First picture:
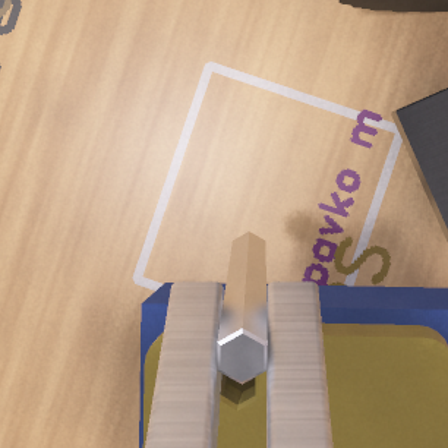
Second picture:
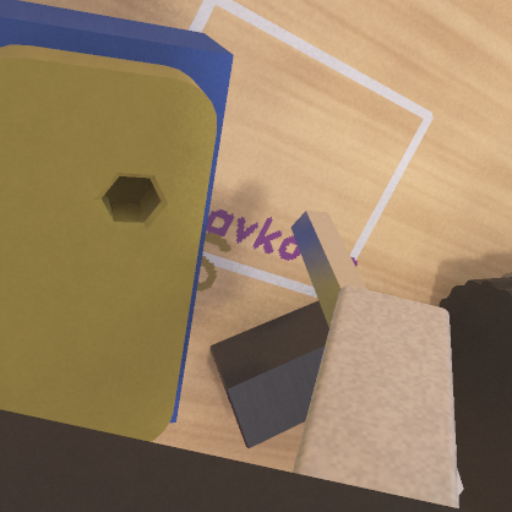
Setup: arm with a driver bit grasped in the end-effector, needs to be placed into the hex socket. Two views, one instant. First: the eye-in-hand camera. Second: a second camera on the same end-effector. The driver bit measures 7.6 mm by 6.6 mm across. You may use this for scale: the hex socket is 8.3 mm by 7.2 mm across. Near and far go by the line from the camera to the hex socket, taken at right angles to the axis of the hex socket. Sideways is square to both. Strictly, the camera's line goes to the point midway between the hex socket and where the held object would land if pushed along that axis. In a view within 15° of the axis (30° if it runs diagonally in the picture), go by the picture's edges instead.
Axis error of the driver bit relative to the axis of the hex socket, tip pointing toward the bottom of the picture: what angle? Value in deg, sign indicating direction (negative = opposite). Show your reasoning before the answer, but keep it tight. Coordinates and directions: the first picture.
Tip at (249, 249)
50 mm back along its center line: (243, 340)
If it were straight, that would be at (209, 301)
The difference has a component of 39.4 px toward the bottom of the picture
At about 7.3 px/mm, that's 39.4 / 7.3 = 5.4 mm
Its back end leans asin(5.4 / 50) = 6° that way, so its tip points toward the top of the picture
So: -6
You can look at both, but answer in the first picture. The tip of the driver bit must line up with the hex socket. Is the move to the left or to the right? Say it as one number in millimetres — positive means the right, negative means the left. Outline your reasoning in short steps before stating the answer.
Tip at (249, 249), hex socket at (237, 385)
Gap along the axis ≈ 2.3 mm
Pushed straight in, it lands at (250, 247)
Its miss has a component of 12.5 px to the right
Scale that way ≈ 4.92 px/mm
Offset = 12.5 / 4.92 = 2.5 mm
So: -2.5
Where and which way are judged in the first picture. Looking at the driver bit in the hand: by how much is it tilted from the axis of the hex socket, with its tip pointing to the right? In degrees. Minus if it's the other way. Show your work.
Tip at (249, 249)
50 mm back along its center line: (243, 340)
If it were straight, that would be at (209, 301)
The difference has a component of 33.3 px to the right
At about 7.22 px/mm, that's 33.3 / 7.22 = 4.6 mm
Its back end leans asin(4.6 / 50) = 5° that way, so its tip points to the left
So: -5
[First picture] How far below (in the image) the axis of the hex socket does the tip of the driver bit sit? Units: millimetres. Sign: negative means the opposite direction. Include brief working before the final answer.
Tip at (249, 249), hex socket at (237, 385)
Gap along the axis ≈ 2.3 mm
Pushed straight in, it lands at (250, 247)
Its miss has a component of 138.3 px toward the top of the picture
Scale that way ≈ 4.97 px/mm
Offset = 138.3 / 4.97 = 27.8 mm
So: -27.8
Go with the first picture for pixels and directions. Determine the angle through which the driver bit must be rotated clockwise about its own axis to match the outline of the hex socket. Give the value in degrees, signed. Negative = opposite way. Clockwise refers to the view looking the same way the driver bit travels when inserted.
0
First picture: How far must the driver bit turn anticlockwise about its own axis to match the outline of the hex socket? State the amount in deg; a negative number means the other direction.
0
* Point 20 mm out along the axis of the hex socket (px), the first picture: (223, 421)
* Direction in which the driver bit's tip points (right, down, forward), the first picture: [-0.05, -0.09, 1.00]
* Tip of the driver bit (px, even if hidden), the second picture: (312, 227)
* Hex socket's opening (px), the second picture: (132, 201)
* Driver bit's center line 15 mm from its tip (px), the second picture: (333, 274)
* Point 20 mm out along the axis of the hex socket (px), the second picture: (149, 258)
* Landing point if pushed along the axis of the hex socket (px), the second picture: (308, 222)
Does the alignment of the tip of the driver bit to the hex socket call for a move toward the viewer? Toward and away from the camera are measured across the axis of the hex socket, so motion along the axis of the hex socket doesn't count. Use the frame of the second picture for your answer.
Yes
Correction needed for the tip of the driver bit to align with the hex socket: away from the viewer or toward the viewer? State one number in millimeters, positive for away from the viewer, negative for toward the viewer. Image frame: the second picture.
-18.2
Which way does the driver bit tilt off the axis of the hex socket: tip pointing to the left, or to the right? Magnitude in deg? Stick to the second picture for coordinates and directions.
Right, 8°
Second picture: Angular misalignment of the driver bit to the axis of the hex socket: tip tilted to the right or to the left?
Right
